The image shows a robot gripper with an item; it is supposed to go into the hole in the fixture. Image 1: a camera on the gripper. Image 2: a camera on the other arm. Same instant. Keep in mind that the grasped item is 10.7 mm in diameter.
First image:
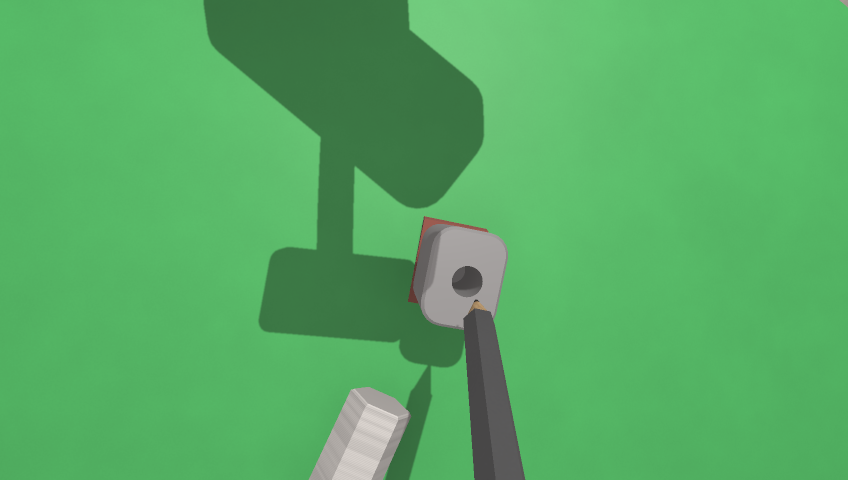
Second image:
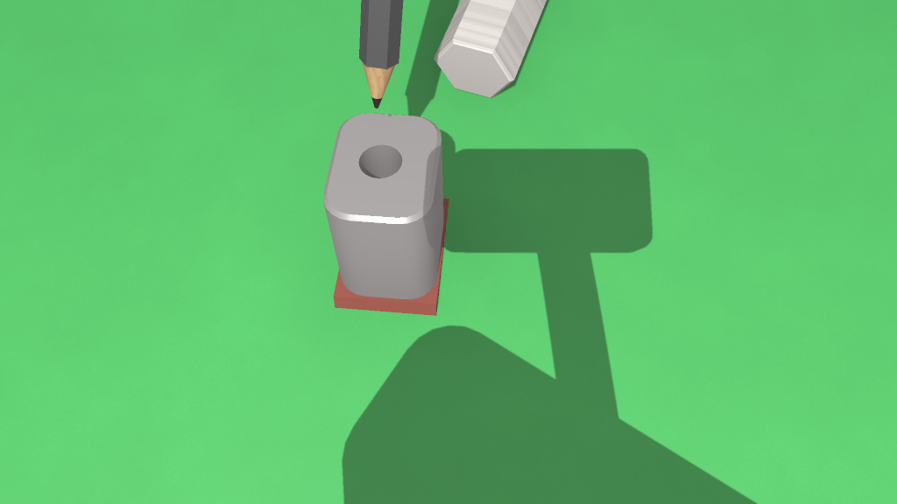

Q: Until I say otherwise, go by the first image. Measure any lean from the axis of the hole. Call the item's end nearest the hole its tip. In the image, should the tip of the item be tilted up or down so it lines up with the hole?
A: down
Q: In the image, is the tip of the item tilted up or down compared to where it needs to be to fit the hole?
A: up
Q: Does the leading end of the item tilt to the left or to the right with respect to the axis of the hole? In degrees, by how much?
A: Right, 8°
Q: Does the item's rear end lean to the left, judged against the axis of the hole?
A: Yes
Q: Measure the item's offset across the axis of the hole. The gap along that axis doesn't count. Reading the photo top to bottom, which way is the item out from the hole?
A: Toward the bottom
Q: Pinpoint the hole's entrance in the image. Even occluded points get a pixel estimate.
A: (467, 281)
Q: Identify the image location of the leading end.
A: (476, 300)
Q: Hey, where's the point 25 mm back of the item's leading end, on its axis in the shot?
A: (481, 341)
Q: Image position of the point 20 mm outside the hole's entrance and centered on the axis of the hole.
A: (478, 290)
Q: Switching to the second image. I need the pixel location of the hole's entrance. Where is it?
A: (380, 161)
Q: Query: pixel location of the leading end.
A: (376, 107)
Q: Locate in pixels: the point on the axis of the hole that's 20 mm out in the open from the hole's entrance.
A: (374, 113)
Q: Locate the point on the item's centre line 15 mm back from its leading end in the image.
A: (379, 56)
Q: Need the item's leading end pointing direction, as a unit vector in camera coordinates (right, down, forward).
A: [-0.10, 0.79, 0.61]
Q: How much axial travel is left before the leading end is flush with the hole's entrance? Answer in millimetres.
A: 18.5 mm
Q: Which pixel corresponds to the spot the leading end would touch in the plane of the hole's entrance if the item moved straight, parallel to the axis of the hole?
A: (381, 151)
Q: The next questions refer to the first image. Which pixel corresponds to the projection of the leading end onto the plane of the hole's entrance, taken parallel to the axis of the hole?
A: (465, 291)
